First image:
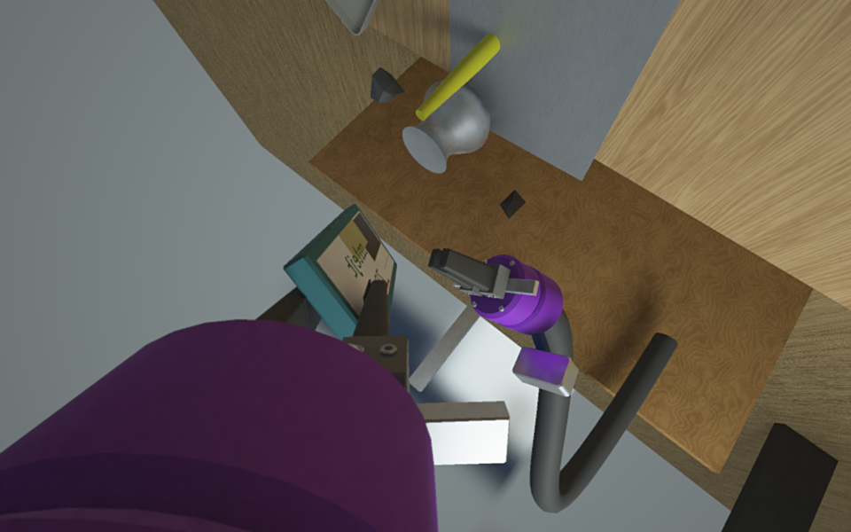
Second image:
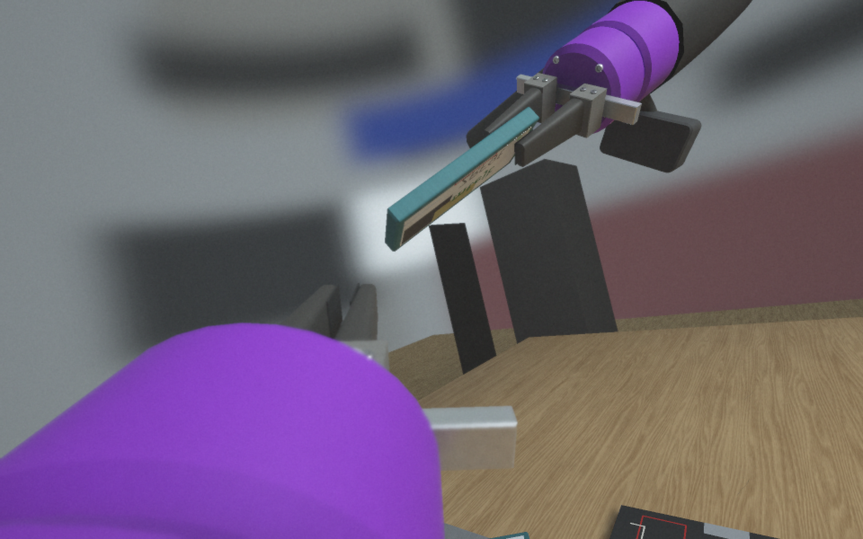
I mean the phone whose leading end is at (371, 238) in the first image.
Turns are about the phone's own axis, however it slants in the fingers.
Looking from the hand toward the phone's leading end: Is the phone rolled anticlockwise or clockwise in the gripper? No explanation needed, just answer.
Anticlockwise
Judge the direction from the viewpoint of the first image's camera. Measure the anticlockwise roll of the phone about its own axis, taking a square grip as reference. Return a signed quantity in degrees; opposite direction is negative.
31
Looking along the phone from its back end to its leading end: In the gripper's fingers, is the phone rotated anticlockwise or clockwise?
Anticlockwise
